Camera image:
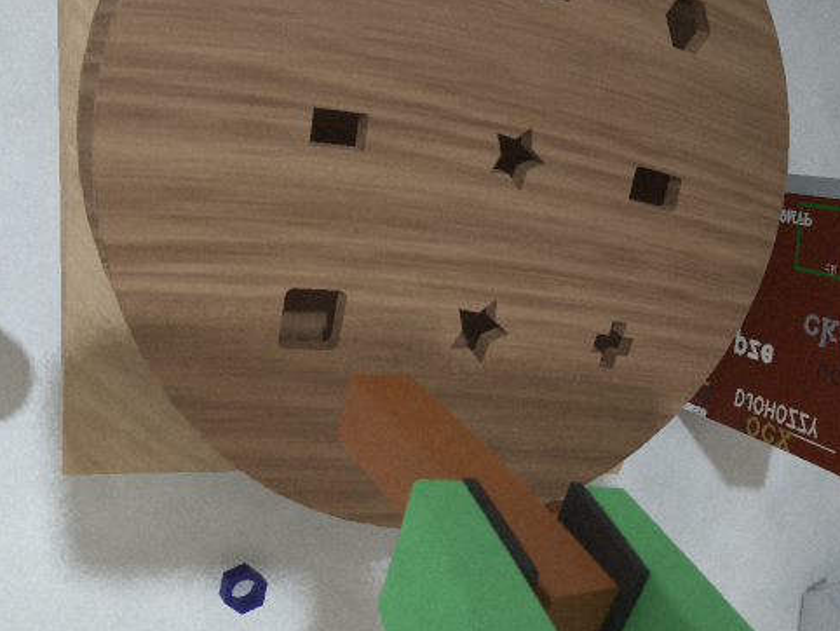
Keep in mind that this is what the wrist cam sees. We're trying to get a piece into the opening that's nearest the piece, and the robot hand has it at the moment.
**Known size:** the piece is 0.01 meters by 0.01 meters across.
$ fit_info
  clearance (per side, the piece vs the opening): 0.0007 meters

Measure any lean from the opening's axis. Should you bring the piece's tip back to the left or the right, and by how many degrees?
The right, 6°

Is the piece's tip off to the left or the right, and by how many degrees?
The left, 6°

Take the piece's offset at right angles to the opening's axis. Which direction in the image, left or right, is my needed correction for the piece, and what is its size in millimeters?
Right, 4 mm

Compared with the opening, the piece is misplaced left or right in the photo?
Left

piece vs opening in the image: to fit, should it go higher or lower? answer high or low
low
